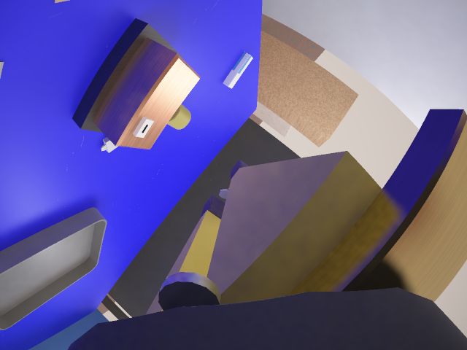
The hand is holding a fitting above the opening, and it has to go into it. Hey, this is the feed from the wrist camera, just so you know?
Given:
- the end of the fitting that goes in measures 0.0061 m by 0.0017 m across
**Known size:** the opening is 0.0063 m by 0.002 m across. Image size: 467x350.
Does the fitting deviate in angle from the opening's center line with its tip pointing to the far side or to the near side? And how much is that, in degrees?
Hard to tell from this view: probably between 34.0 degrees to the near side and 3.0 degrees to the near side. A closer look or another angle would help.

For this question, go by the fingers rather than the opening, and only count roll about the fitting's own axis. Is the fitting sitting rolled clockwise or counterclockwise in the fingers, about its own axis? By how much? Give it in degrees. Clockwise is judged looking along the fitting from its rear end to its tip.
Unclear from this view: probably between 13.0 degrees clockwise and 32.0 degrees counterclockwise. A closer look or another angle would help.

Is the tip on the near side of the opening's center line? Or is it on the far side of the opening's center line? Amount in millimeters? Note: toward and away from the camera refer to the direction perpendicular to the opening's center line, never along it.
Far side, 4.4 mm

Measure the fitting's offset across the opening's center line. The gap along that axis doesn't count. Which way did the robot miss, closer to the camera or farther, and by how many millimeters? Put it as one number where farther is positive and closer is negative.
+4.4 mm

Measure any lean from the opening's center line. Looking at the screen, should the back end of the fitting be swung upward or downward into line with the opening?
downward

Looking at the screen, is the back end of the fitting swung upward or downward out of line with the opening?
upward

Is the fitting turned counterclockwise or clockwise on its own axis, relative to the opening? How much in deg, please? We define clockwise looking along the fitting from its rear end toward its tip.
Unclear from this view: somewhere between 17.0 degrees clockwise and 28.0 degrees counterclockwise. I'd look again from closer, or from another side.

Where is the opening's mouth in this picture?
[144, 128]

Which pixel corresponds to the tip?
[219, 192]

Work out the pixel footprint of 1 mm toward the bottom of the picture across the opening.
1.5

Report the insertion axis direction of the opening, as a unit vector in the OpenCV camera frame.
[-0.77, -0.63, 0.13]

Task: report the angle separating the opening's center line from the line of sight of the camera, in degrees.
56.8 degrees

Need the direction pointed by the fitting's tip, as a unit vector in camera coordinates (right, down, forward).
[-0.96, -0.24, -0.12]

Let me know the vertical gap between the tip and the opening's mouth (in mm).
63.8 mm

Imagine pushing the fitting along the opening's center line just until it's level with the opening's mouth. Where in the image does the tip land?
[147, 131]

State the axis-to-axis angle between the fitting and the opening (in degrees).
29.2 degrees
